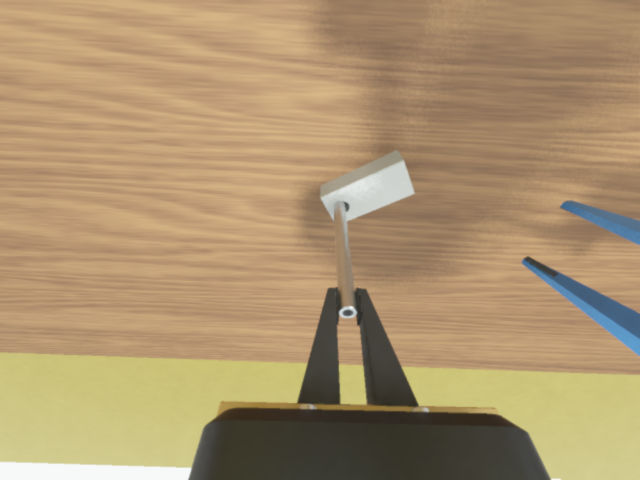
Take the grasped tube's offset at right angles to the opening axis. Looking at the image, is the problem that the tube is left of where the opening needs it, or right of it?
It's left of it.
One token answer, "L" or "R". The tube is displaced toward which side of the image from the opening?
L
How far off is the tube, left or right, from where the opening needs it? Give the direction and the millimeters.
2.9 mm left
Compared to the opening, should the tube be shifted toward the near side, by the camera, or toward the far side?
Toward the far side, 3.6 mm.
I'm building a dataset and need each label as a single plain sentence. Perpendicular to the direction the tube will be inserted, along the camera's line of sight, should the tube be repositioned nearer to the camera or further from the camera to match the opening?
It should be repositioned further from the camera.
